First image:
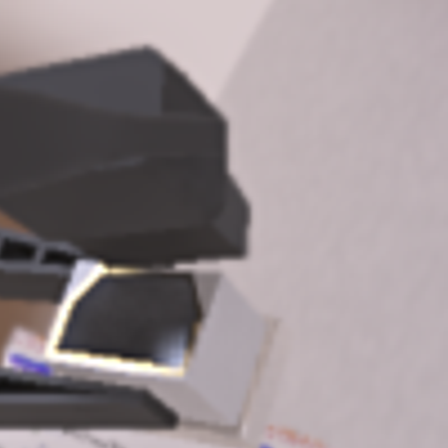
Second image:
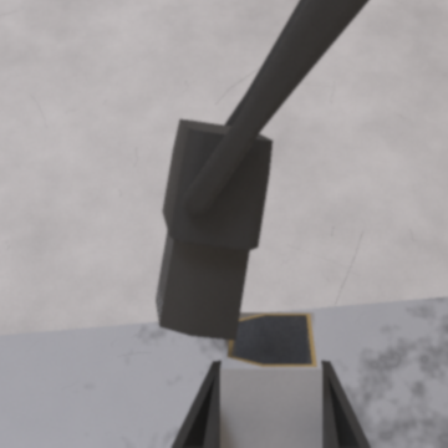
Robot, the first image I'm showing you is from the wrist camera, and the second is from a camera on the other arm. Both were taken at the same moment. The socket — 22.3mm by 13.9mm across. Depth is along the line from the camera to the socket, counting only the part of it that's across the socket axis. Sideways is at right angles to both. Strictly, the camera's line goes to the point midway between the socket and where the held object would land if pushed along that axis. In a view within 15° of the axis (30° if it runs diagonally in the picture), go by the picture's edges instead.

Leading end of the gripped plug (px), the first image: [180, 221]
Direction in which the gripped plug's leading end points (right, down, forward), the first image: [0.48, 0.35, 0.80]
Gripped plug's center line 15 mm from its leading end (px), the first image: [134, 182]
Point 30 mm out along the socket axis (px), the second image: [271, 172]
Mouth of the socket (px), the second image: [271, 338]
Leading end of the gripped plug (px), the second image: [192, 317]
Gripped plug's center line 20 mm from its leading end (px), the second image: [210, 210]
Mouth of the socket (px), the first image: [129, 317]
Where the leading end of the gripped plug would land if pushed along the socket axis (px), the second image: [192, 328]
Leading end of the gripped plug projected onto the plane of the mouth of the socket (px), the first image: [186, 229]
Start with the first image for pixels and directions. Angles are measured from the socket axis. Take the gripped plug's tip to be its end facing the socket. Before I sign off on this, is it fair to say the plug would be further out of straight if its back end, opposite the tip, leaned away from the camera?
No
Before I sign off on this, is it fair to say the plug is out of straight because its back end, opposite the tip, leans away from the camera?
No
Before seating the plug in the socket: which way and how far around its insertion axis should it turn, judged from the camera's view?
clockwise 11°
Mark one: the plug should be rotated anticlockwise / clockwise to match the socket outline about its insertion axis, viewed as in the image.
clockwise
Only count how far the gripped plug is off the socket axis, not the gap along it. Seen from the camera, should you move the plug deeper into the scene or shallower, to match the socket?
Shallower
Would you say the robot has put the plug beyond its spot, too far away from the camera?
Yes
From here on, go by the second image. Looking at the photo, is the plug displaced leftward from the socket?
Yes
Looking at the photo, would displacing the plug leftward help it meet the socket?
No
